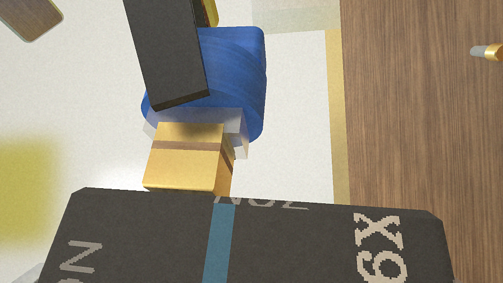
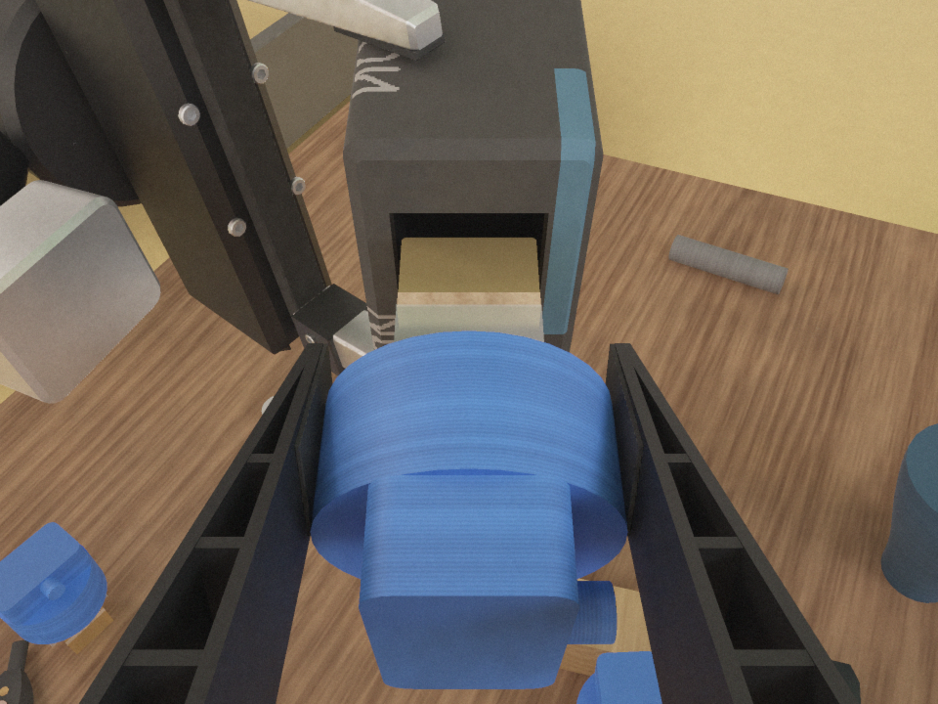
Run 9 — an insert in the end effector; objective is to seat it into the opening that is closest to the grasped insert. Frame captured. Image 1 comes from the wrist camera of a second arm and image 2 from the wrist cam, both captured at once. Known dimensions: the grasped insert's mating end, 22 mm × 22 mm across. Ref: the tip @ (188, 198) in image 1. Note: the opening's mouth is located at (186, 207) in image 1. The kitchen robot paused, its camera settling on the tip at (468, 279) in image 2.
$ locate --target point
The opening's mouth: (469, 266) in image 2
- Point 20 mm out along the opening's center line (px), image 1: (197, 150)
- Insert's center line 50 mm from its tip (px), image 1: (212, 76)
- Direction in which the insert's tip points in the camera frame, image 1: [-0.10, 0.90, -0.43]
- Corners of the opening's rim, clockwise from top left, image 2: (393, 215), (544, 215), (534, 310), (403, 310)
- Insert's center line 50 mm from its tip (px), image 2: (468, 551)
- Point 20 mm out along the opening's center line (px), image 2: (469, 358)
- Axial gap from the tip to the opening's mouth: 2.9 mm
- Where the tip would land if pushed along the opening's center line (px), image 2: (468, 266)
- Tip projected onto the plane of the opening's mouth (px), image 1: (186, 207)

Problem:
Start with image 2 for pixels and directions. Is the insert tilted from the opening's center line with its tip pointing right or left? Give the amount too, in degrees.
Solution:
0°

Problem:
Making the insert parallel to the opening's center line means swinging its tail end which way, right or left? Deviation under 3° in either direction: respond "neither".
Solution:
neither
